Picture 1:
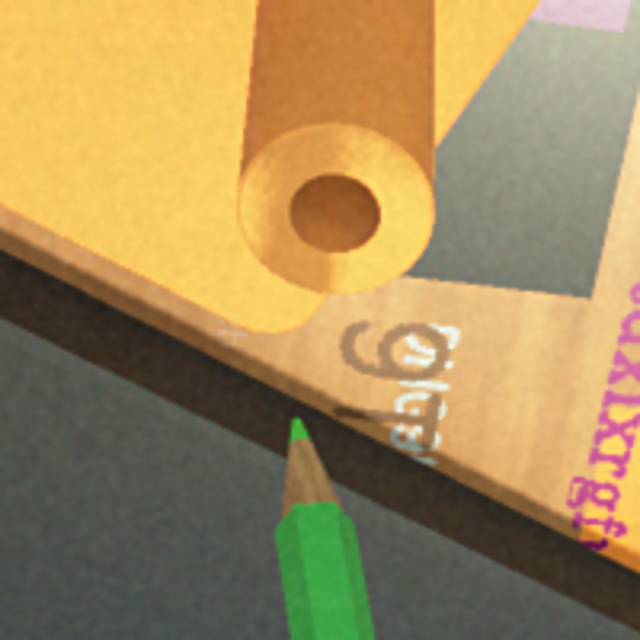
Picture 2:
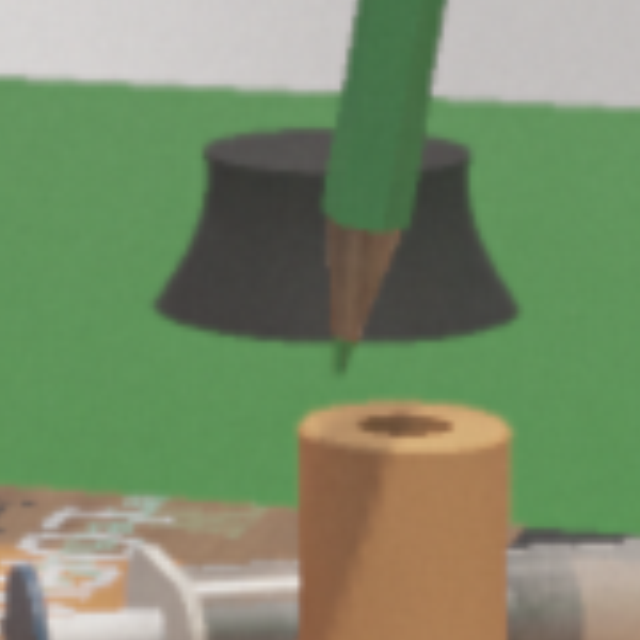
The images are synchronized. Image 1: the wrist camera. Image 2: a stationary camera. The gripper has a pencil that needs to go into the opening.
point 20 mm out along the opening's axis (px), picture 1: (327, 348)

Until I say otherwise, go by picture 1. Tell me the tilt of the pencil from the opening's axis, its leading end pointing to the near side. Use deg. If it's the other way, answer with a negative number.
5

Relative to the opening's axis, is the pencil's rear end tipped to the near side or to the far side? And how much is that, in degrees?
5° to the far side
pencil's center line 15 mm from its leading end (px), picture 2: (367, 206)
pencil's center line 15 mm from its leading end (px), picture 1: (315, 535)
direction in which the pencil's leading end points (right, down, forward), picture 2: [-0.14, 0.96, 0.24]
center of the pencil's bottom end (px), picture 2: (338, 375)
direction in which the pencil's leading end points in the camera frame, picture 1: [-0.16, -0.82, 0.55]
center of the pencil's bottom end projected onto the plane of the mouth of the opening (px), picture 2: (338, 470)
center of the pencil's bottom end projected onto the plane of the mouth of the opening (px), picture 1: (300, 367)
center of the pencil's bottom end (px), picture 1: (296, 421)
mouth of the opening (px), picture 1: (335, 214)
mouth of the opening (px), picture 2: (404, 425)

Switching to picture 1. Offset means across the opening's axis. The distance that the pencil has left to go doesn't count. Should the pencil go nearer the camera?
Yes

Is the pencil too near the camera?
No
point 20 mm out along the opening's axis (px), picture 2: (406, 201)

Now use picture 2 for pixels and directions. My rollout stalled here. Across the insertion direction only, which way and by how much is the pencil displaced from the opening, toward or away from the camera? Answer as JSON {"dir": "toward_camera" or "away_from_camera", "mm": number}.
{"dir": "toward_camera", "mm": 17}

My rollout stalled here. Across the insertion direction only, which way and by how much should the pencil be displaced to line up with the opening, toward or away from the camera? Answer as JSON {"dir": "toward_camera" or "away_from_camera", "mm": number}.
{"dir": "away_from_camera", "mm": 17}

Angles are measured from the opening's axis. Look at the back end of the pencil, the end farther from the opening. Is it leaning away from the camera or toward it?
Toward it

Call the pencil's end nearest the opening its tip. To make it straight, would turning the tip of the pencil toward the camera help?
Yes
